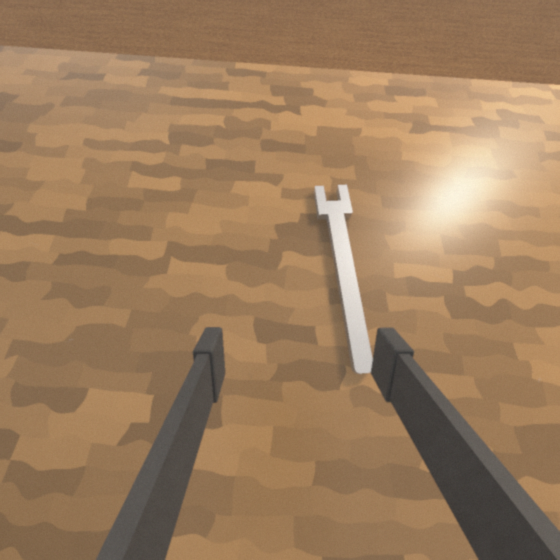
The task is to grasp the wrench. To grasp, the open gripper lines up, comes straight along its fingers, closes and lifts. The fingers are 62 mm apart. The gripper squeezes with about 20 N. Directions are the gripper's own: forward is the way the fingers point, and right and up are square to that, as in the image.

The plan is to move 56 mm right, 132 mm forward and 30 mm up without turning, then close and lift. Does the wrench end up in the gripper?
No

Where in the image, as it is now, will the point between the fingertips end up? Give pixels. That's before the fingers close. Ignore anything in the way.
(349, 234)

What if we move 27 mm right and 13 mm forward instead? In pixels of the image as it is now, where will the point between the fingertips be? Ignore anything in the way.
(355, 335)

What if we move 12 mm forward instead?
(296, 336)
